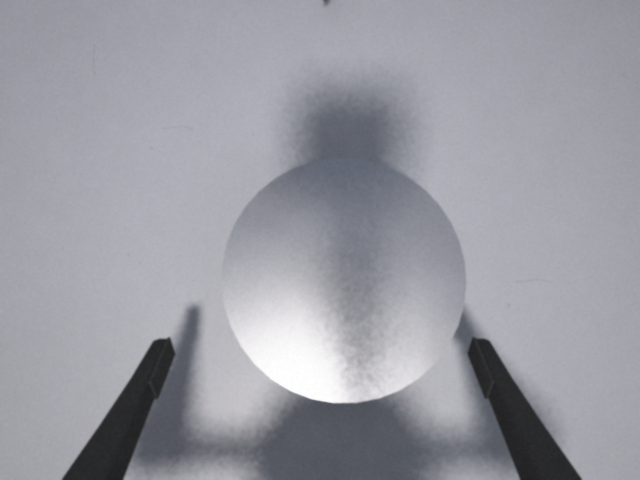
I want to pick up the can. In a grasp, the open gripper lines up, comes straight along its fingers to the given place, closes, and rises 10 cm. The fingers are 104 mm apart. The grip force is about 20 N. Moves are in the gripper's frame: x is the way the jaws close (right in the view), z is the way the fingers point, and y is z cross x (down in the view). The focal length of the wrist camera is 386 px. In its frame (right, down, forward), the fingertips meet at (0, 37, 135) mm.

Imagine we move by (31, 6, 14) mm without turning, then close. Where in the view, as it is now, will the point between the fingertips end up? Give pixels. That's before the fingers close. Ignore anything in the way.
(402, 327)

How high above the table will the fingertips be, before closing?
15 mm

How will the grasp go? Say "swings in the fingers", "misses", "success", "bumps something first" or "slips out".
bumps something first
